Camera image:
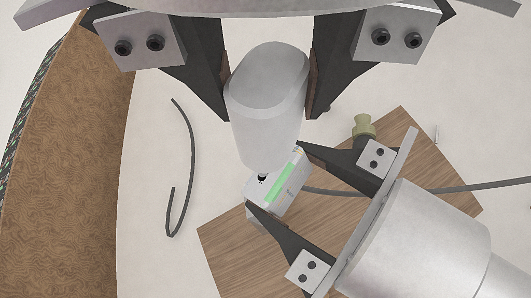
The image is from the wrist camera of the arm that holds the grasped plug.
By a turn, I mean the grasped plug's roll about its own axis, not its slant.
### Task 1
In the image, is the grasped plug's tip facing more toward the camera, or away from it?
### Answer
Away
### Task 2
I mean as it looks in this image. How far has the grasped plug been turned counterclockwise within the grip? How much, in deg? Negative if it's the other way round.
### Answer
-26
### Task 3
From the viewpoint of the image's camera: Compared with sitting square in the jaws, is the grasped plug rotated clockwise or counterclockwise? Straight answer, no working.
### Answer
Clockwise
